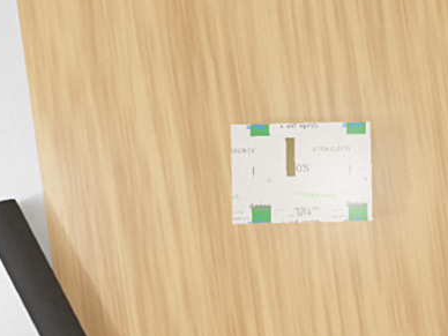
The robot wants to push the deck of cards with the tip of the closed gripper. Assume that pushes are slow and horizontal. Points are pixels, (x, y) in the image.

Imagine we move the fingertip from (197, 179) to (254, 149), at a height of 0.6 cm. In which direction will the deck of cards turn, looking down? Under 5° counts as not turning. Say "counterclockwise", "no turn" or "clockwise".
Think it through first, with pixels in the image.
In the image, it goes mostly right.
The center of mass is at (303, 173).
The push's line passes above the center of mass.
Pushing right, above the center of mass, turns it clockwise.
Answer: clockwise
